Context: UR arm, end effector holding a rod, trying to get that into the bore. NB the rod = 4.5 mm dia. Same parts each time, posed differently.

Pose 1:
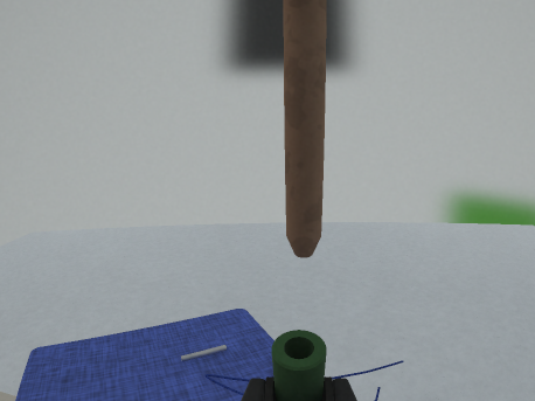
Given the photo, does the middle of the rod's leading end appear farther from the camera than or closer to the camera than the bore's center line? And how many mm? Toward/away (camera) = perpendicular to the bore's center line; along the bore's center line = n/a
closer, 1.0 mm
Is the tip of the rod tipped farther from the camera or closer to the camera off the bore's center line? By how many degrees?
0 degrees
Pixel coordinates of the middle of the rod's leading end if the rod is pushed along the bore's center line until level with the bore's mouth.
(302, 352)

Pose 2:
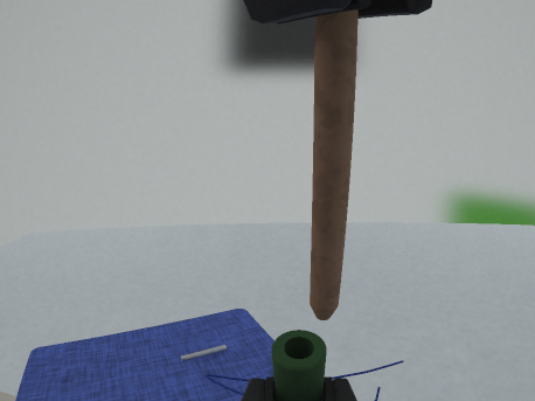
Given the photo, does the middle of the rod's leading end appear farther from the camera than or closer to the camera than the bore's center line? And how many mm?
farther, 1.1 mm
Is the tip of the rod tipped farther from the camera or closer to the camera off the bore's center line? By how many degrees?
farther, 3 degrees
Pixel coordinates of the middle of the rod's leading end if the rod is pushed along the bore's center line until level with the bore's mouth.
(321, 343)
